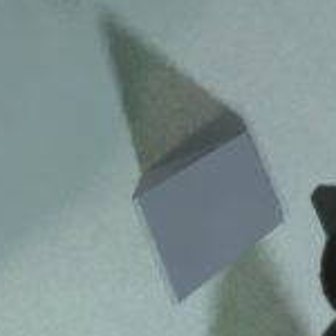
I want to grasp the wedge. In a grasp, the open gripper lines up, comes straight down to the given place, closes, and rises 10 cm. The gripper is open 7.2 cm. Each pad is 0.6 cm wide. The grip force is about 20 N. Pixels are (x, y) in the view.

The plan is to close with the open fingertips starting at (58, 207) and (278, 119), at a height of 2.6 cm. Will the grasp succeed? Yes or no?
No
